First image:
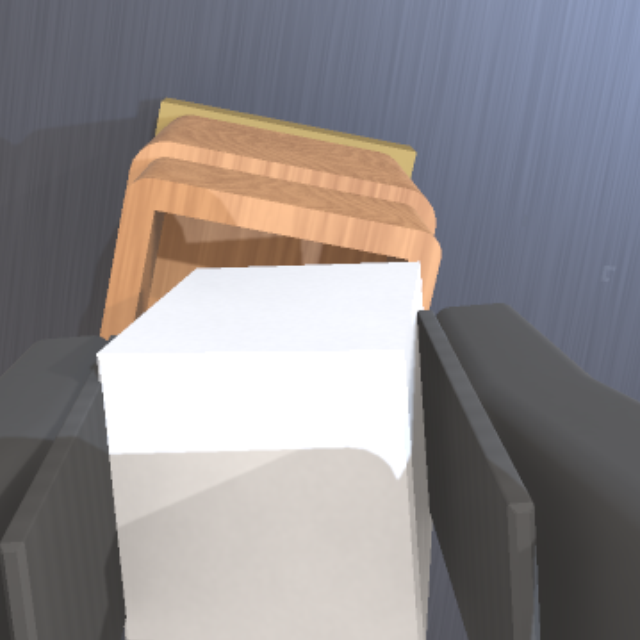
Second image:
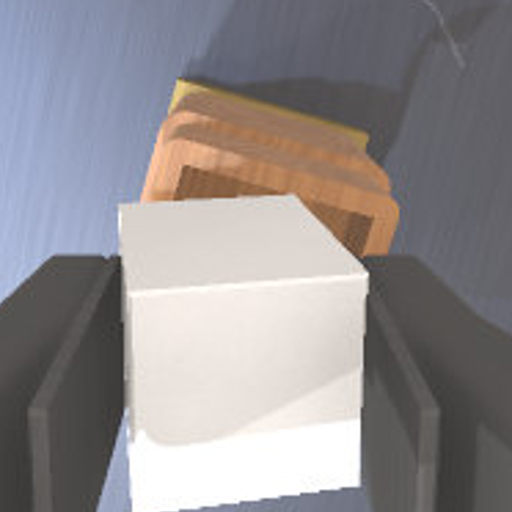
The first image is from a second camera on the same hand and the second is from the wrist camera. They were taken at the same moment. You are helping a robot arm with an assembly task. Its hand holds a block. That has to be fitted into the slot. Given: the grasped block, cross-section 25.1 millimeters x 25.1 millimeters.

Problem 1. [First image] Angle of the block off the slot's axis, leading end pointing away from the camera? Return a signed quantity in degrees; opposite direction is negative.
2

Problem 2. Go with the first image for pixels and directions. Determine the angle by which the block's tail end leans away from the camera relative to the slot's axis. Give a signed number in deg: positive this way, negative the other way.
-2

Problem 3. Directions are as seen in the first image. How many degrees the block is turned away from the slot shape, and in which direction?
16° counterclockwise

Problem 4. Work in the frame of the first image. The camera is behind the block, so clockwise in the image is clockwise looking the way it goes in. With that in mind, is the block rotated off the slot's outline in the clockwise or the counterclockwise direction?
It's rotated off in the counterclockwise direction.

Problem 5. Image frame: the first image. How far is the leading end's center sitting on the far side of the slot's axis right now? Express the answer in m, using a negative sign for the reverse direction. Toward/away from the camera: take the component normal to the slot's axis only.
0.0010

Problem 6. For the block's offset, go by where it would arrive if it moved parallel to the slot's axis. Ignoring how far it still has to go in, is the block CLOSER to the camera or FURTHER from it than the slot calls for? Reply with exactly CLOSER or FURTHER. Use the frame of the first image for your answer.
FURTHER
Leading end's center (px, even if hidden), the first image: (314, 373)
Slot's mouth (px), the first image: (257, 356)
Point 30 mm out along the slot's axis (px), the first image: (248, 491)
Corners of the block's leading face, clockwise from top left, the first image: (201, 271), (416, 264), (430, 478), (219, 475)
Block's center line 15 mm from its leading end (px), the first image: (290, 429)
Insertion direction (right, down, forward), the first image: [0.00, -0.14, 0.99]
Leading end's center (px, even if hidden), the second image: (207, 281)
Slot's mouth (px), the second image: (251, 282)
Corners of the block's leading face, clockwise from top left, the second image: (121, 205), (290, 196), (287, 350), (125, 365)
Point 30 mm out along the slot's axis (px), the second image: (258, 387)
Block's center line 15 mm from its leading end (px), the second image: (226, 330)
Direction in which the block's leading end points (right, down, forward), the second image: [-0.19, -0.18, 0.96]
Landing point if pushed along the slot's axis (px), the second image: (208, 273)
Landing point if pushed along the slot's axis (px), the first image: (313, 363)

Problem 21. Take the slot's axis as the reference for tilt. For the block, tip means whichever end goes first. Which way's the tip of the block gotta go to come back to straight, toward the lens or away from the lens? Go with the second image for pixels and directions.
Away
